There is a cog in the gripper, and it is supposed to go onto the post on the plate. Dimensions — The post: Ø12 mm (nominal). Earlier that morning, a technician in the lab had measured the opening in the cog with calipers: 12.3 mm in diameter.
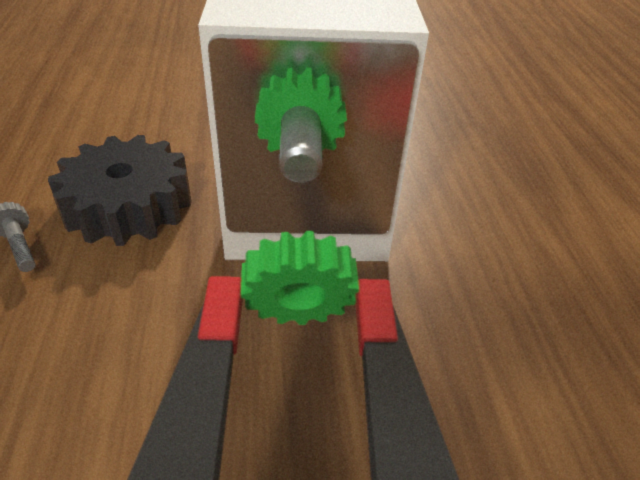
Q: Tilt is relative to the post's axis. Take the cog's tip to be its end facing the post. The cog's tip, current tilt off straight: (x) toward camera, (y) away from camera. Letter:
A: x
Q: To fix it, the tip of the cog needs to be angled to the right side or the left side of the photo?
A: It needs to be angled to the right side.
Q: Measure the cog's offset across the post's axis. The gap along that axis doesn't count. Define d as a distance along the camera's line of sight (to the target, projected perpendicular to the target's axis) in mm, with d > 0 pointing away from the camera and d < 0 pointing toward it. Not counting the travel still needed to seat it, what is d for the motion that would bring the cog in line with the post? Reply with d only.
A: -8.6
